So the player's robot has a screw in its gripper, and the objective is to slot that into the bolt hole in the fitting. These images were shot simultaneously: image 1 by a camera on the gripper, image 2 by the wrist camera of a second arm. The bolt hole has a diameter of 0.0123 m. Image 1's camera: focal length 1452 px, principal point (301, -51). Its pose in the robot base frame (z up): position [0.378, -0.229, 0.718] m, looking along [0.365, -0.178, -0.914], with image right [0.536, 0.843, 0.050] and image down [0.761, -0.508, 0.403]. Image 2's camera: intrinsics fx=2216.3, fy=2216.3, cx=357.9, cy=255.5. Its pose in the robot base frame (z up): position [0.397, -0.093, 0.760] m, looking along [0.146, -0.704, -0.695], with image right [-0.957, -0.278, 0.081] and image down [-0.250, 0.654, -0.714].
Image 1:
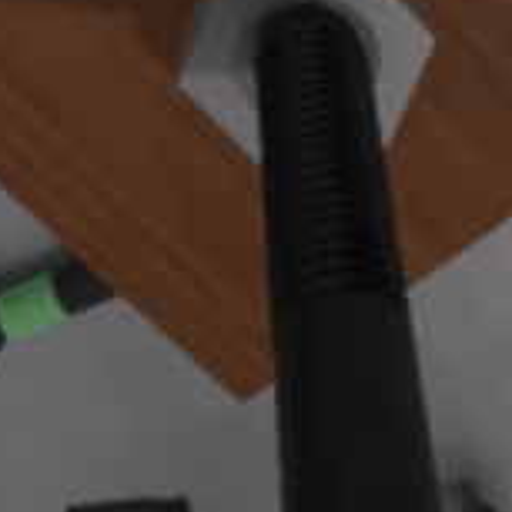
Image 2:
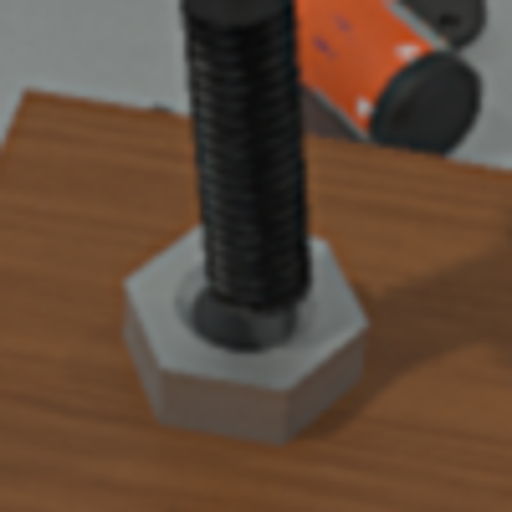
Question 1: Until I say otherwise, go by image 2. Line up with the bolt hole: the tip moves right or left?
left
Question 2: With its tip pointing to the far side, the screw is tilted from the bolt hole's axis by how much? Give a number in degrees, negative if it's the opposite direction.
-6.3
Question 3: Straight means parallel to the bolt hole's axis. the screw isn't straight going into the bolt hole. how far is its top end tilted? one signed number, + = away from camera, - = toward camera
+6.3°
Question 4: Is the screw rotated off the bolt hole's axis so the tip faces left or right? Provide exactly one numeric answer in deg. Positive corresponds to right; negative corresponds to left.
6.6
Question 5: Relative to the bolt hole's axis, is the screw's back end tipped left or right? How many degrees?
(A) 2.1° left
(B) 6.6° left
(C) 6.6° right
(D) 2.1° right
B
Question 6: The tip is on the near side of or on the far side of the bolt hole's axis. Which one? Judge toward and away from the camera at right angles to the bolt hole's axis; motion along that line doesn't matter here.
near side
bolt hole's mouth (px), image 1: (306, 62)
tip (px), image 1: (311, 62)
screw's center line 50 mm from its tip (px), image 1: (357, 469)
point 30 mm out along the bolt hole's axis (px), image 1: (325, 223)
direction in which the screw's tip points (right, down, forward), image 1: [-0.06, -0.54, 0.84]
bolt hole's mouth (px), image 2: (245, 302)
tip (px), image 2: (260, 286)
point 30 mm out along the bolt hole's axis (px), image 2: (258, 99)
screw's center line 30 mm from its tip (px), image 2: (242, 58)
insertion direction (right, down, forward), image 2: [-0.08, 0.71, 0.70]
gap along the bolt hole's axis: 4.7 mm
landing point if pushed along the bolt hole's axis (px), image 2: (258, 316)
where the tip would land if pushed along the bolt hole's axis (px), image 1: (309, 40)
